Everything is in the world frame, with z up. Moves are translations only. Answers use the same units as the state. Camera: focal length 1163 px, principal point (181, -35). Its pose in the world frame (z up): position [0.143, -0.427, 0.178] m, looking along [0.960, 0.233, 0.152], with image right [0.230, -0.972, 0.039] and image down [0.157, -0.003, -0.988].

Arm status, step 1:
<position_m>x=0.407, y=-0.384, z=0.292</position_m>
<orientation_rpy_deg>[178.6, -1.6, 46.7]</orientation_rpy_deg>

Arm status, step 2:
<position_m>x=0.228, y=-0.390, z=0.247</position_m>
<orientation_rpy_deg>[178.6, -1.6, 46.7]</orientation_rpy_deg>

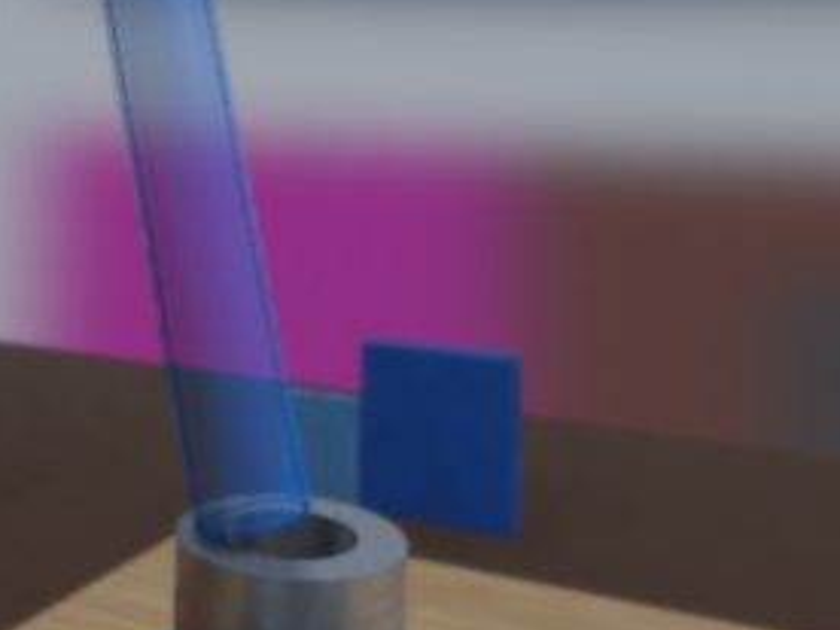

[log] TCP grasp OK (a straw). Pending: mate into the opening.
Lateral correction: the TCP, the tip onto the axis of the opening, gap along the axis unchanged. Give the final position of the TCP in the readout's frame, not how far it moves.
x=0.229, y=-0.392, z=0.247

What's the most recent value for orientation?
[178.6, -1.6, 46.7]

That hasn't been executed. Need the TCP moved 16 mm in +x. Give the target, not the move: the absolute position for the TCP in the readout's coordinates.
x=0.244, y=-0.390, z=0.247
